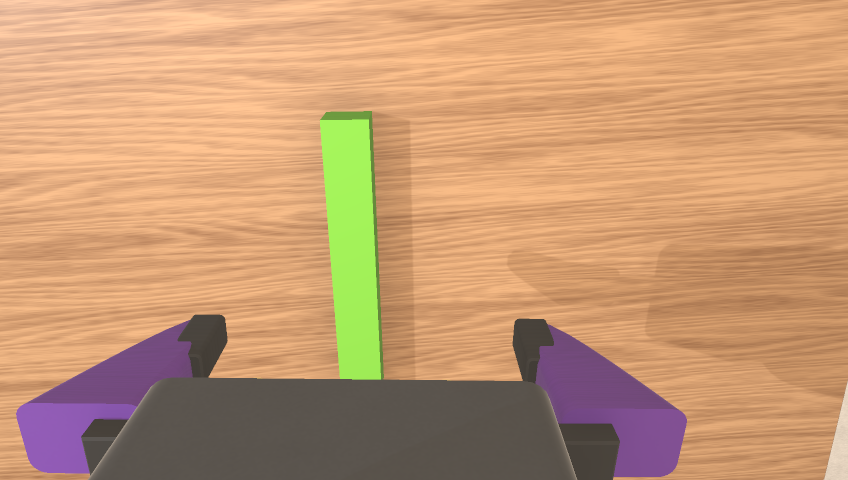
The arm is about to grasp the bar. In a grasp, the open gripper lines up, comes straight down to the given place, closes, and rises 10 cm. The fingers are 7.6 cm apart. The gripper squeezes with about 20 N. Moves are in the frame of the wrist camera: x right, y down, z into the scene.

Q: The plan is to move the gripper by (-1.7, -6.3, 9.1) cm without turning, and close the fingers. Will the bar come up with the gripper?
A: Yes.

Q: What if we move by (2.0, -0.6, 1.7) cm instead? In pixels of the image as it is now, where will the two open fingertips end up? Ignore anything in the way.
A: (315, 298) and (572, 302)

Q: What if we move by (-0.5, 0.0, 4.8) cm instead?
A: (257, 308) and (477, 311)
